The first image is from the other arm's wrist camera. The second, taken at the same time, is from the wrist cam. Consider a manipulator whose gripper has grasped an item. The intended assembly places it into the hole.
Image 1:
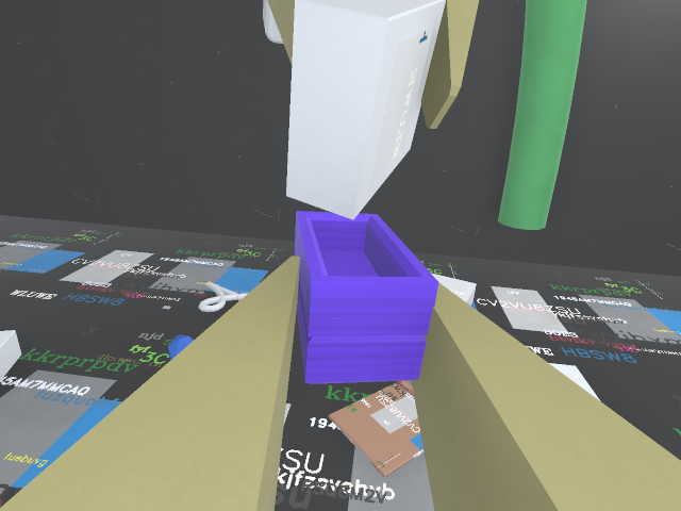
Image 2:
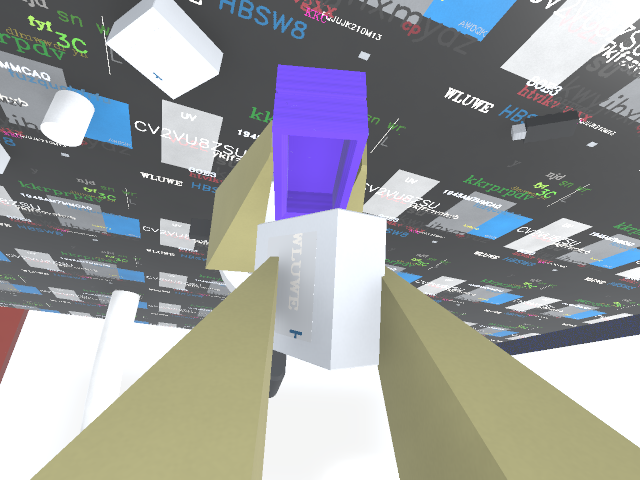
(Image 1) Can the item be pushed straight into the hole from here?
Not yet. Tilt the item's tail end 4 degrees left and 19 degrees farther from the camera, pivoting on its leading end. Roll it 31 degrees counterclockwise, as seen from its tail end. Move the item 1 mm right and 6 mm closer to the camera. Then guide it straight in.

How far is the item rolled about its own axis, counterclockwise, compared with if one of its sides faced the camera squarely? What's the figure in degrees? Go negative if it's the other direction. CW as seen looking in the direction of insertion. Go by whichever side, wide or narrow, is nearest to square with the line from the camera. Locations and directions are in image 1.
-18

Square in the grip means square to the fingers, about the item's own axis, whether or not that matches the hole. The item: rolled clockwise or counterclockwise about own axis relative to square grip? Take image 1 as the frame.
clockwise
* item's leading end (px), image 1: [356, 170]
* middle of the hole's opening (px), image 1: [352, 239]
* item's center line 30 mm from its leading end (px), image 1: [377, 41]
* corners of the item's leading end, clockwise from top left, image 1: [286, 197], [358, 134], [409, 150], [353, 221]
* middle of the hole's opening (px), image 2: [313, 185]
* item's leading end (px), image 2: [315, 221]
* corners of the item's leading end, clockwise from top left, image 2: [257, 223], [338, 207], [386, 217], [299, 230]
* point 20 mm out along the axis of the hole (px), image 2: [311, 240]
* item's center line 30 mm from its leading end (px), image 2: [309, 323]
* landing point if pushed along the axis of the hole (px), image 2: [316, 175]
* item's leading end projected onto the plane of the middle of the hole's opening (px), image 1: [350, 232]

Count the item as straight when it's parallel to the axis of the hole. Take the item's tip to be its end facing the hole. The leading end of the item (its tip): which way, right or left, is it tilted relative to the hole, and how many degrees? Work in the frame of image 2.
Right, 2°

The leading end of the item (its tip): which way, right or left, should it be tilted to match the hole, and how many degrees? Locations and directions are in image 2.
Left, 2°
